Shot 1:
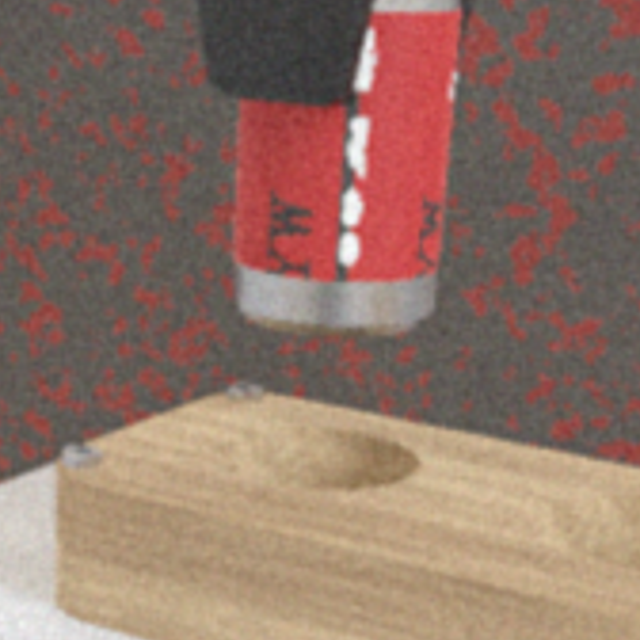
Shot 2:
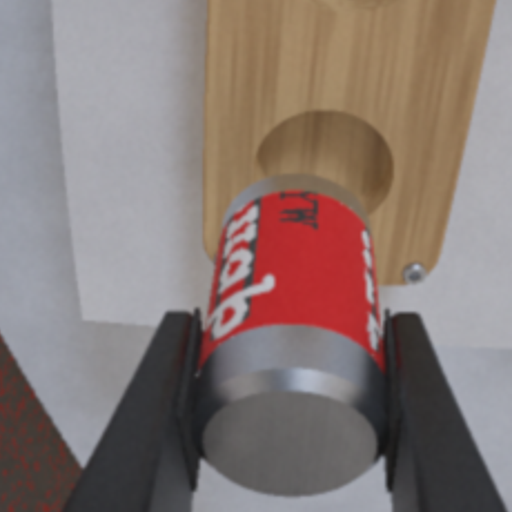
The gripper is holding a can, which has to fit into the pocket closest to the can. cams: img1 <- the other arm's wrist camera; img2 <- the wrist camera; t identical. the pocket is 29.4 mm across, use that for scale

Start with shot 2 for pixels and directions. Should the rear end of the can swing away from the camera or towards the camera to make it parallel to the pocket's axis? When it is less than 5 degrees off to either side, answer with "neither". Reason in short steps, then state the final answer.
If it were straight, the can would be seen about 36° from end-on
It's seen about 36° from end-on
Its rear end leans 36 - 36 = 0°
Answer: neither
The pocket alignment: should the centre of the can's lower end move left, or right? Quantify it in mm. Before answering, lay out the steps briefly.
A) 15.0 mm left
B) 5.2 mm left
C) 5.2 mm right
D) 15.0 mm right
Leading end at [296, 231], pocket at [323, 172]
Gap along the axis ≈ 19.0 mm
Pushed straight in, it lands at [298, 178]
Its miss has a component of 24.9 px left
Scale that way ≈ 4.79 px/mm
Offset = 24.9 / 4.79 = 5.2 mm
Answer: C
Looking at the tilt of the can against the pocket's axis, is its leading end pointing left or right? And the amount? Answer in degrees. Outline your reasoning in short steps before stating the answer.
Leading end at [296, 231]
50 mm back along its center line: [289, 439]
If it were straight, that would be at [289, 439]
The difference has a component of 0.0 px left
At about 7.11 px/mm, that's 0.0 / 7.11 = 0.0 mm
Its rear end leans asin(0.0 / 50) = 0° that way
Answer: 0 degrees
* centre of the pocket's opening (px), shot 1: [316, 457]
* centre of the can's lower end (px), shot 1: [331, 316]
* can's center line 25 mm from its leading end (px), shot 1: [343, 132]
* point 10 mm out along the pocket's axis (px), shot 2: [324, 198]
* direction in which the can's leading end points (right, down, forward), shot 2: [-0.02, -0.61, 0.80]
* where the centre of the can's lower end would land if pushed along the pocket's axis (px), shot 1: [322, 446]
